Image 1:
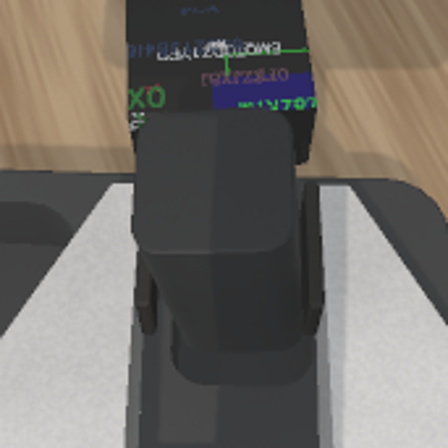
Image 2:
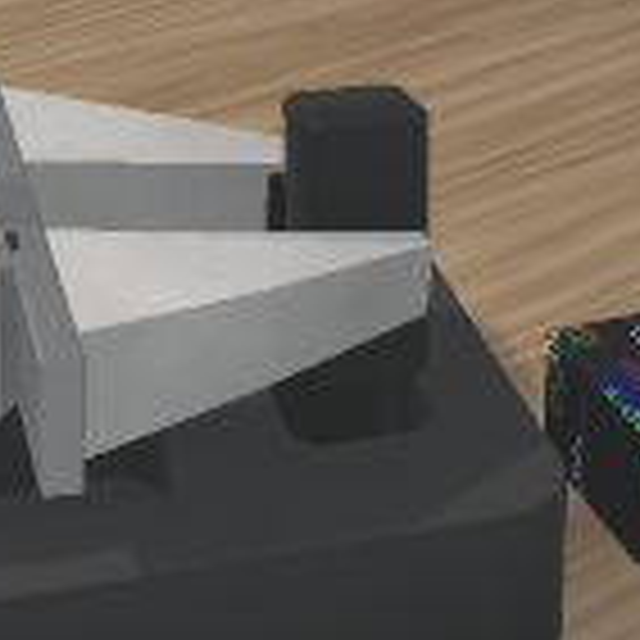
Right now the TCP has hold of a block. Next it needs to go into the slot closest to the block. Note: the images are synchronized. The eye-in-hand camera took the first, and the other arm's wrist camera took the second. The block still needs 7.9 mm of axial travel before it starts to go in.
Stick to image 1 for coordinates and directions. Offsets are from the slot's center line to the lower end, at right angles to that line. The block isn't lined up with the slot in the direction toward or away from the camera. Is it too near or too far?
Too far

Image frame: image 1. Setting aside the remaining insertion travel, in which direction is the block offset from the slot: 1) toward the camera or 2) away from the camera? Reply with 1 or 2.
2

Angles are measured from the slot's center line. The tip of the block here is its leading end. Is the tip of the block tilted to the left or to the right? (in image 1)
The tip is tilted to the right.

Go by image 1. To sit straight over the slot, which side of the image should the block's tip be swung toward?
Left

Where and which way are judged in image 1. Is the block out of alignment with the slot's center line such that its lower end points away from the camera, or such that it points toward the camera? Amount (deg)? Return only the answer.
1 degree toward
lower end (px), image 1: (243, 295)
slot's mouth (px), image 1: (242, 317)
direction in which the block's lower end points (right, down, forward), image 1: [0.10, 0.55, 0.83]
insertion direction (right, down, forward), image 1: [0.00, 0.52, 0.85]
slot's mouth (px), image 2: (350, 399)
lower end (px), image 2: (358, 357)
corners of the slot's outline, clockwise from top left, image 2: (262, 374), (401, 353), (442, 426), (295, 449)
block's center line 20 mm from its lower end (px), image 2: (356, 242)
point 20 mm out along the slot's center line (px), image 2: (348, 293)
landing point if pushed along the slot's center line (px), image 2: (359, 398)
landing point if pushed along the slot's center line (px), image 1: (242, 309)

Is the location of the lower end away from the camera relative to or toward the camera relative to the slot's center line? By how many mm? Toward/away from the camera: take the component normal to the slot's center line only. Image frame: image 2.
0 mm
